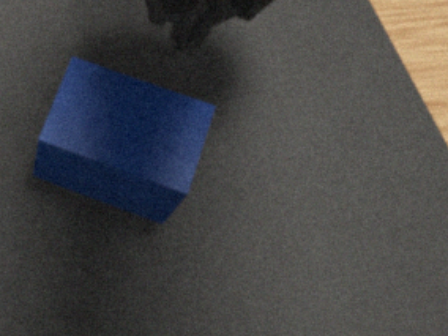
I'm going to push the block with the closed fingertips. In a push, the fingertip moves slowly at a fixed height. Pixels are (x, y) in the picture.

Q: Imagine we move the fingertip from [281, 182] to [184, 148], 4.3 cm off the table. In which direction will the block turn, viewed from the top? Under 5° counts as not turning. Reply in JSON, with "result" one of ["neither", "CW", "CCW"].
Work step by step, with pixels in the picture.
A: In the picture, it goes mostly left.
The center of mass is at [118, 142]. Projected to the push's height, it's at [125, 128].
The push's line passes through the center of mass.
Pushing left, through the center of mass, slides it with almost no turn.
Answer: {"result": "neither"}
